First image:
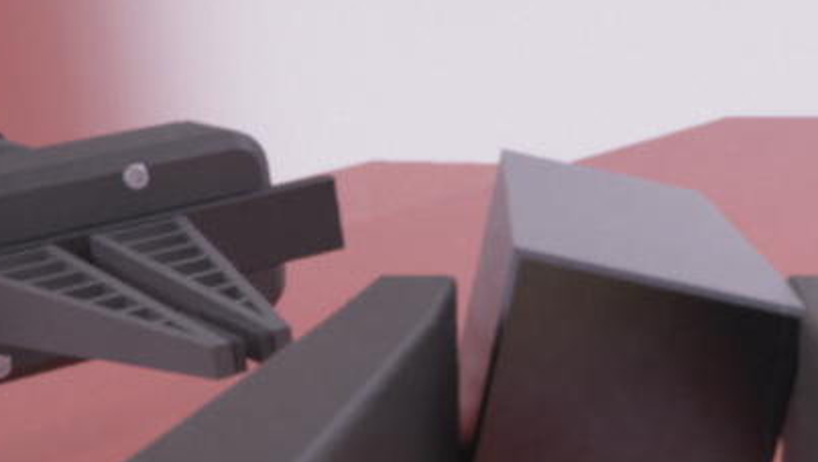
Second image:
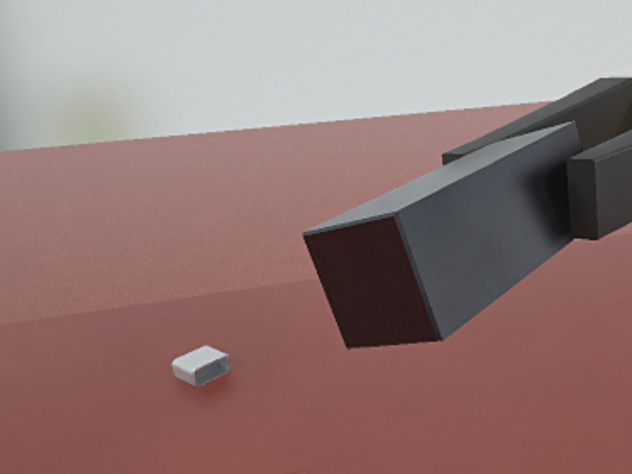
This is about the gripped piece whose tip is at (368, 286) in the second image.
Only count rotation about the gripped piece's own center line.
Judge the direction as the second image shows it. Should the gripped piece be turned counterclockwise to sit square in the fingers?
No

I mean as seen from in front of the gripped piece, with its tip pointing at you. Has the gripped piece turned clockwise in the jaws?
No

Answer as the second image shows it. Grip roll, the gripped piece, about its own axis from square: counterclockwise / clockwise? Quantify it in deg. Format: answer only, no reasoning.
Counterclockwise, 13°
